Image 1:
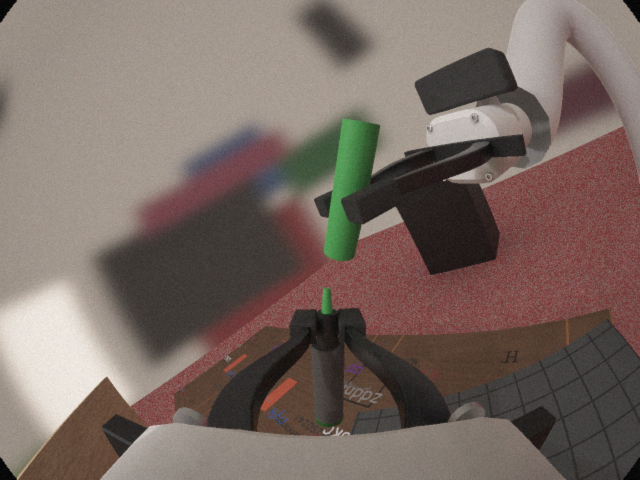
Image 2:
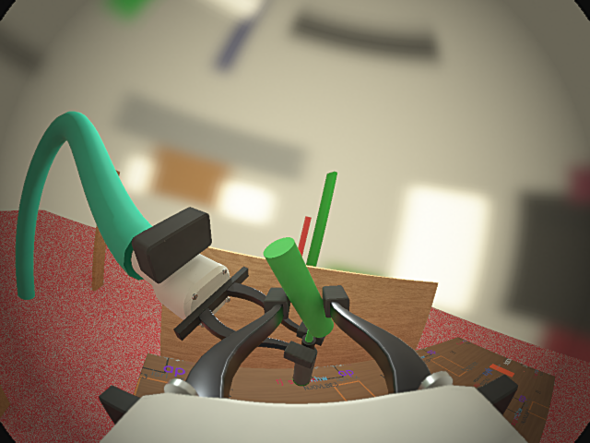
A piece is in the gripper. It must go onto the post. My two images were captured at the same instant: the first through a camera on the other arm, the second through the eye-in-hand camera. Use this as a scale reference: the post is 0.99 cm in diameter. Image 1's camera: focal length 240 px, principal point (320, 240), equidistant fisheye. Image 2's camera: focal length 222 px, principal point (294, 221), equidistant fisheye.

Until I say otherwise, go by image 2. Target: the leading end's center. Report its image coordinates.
(321, 327)
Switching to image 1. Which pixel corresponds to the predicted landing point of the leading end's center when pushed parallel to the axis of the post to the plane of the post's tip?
(339, 283)
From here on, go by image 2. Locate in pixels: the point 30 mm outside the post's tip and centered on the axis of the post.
(315, 296)
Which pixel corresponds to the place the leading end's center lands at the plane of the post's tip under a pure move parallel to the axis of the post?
(318, 341)
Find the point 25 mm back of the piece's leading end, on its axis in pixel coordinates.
(305, 297)
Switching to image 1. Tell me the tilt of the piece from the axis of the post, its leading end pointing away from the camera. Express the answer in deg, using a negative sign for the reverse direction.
23.5
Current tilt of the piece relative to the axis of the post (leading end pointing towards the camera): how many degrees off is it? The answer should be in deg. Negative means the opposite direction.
-23.5
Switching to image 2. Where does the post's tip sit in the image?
(310, 330)
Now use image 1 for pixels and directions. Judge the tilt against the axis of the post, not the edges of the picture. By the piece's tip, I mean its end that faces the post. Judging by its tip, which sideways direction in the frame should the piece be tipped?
Right
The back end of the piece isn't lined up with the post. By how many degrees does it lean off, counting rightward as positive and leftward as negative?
+9.4°
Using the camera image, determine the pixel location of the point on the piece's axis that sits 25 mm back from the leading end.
(349, 198)
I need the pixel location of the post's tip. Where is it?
(326, 288)
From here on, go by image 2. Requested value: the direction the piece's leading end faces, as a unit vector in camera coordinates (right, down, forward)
[0.38, 0.85, 0.38]
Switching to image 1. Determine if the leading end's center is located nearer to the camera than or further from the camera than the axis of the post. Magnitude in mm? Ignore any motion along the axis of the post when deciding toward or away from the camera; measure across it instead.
7.5 mm further
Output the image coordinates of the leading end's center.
(339, 252)
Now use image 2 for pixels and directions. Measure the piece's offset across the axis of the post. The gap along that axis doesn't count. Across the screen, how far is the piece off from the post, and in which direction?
6.0 mm to the right
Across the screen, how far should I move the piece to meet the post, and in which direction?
6.0 mm to the left
